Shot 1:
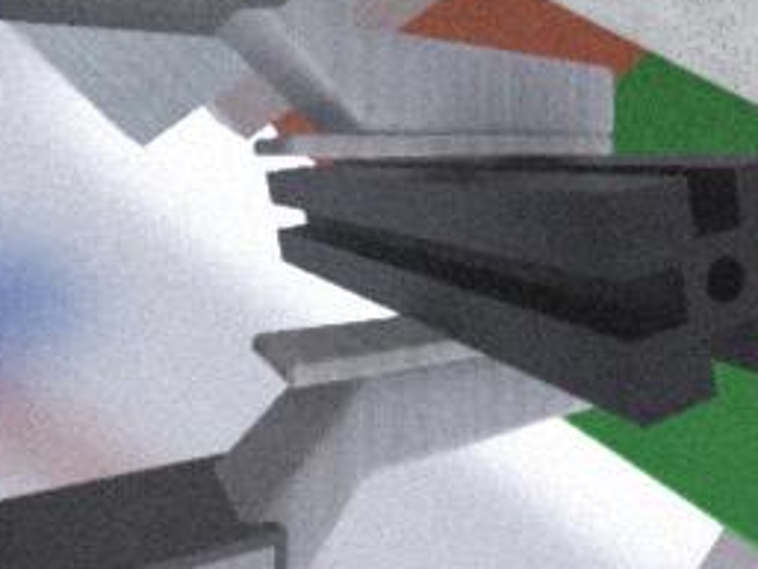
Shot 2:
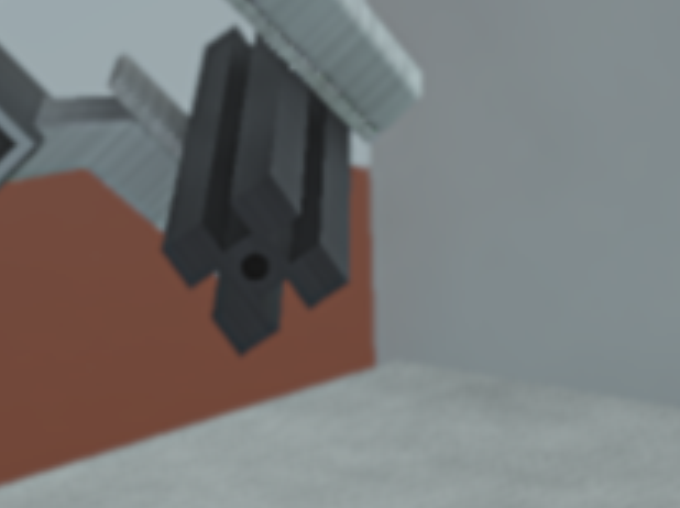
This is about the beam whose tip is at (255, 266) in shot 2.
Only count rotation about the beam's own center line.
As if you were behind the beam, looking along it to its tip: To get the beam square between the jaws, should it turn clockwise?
Yes

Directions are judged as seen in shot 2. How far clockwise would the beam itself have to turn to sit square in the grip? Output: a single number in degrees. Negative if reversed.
-9.1

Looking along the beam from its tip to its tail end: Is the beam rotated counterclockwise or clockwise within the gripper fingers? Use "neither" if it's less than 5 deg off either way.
Clockwise

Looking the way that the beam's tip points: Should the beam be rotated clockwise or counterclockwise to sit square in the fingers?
Clockwise

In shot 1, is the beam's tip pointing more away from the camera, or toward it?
Away
